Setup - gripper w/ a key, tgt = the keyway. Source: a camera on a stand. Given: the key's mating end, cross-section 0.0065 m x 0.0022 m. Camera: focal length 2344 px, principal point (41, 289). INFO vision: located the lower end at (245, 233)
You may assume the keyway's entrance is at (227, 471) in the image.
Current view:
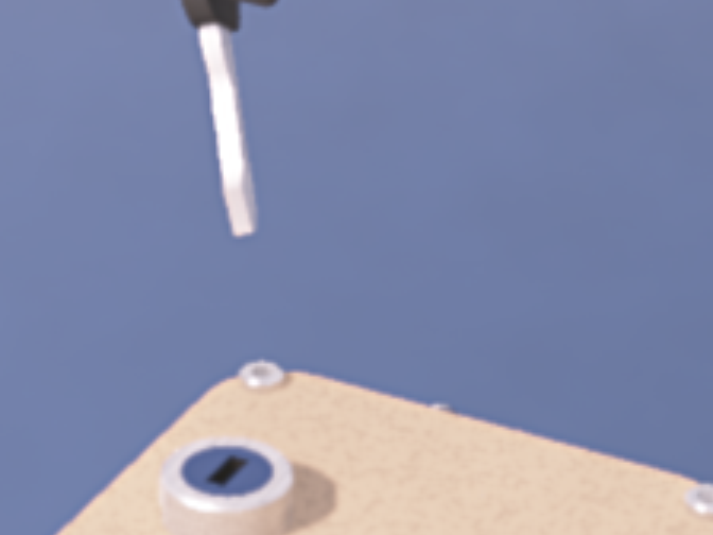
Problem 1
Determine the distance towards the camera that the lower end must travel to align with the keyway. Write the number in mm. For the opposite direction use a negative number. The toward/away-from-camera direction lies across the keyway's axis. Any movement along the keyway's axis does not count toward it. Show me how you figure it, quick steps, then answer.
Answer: Lower end at (245, 233), keyway at (227, 471)
Gap along the axis ≈ 34.2 mm
Pushed straight in, it lands at (244, 460)
Its miss has a component of 10.3 px farther from the camera
Scale that way ≈ 4.16 px/mm
Offset = 10.3 / 4.16 = 2.5 mm
Final answer: 2.5
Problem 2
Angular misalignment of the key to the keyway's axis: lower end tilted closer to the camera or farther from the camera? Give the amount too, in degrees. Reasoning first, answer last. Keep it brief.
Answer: If it were straight, the key would be seen about 62° from end-on
It's seen about 95° from end-on
Its top leans 95 - 62 = 33° farther from the camera, so its lower end points closer to the camera
Final answer: 33° closer
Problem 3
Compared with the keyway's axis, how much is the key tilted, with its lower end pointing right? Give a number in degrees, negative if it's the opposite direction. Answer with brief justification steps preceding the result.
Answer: Lower end at (245, 233)
20 mm back along its center line: (222, 77)
If it were straight, that would be at (245, 88)
The difference has a component of 23.2 px left
At about 8.07 px/mm, that's 23.2 / 8.07 = 2.9 mm
Its top leans asin(2.9 / 20) = 8° that way, so its lower end points right
Final answer: 8
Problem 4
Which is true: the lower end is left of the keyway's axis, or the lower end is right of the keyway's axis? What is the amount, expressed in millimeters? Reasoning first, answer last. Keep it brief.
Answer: Lower end at (245, 233), keyway at (227, 471)
Gap along the axis ≈ 34.2 mm
Pushed straight in, it lands at (244, 460)
Its miss has a component of 17.8 px right
Scale that way ≈ 7.56 px/mm
Offset = 17.8 / 7.56 = 2.4 mm
Final answer: 2.4 mm right
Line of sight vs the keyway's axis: 57°
